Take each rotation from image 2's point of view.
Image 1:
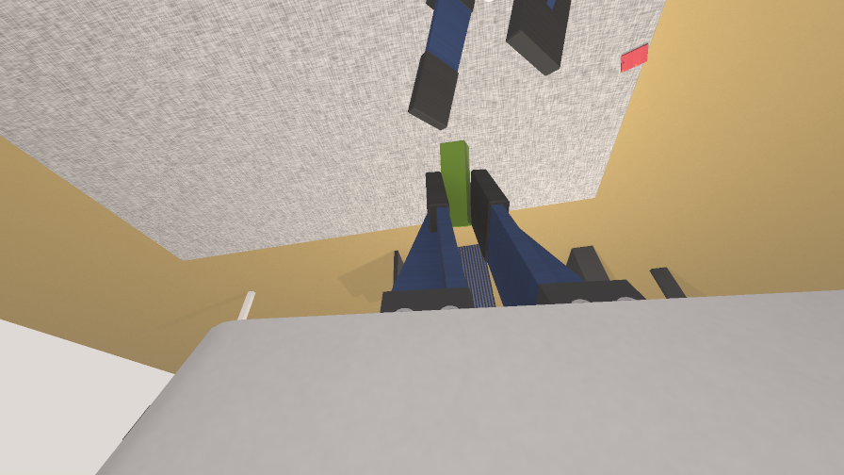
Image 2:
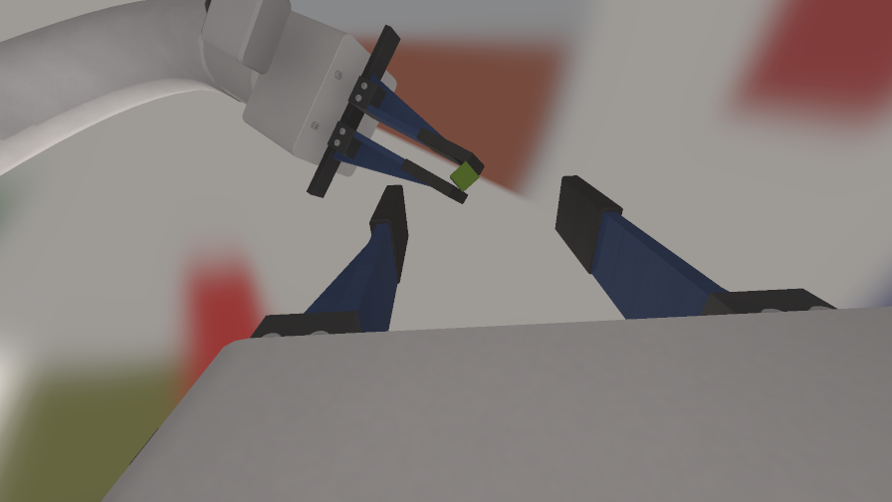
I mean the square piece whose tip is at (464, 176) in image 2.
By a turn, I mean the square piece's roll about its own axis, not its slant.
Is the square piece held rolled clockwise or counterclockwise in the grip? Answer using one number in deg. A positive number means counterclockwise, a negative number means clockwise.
-18
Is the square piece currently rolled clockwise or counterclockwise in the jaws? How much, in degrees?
clockwise, 18°
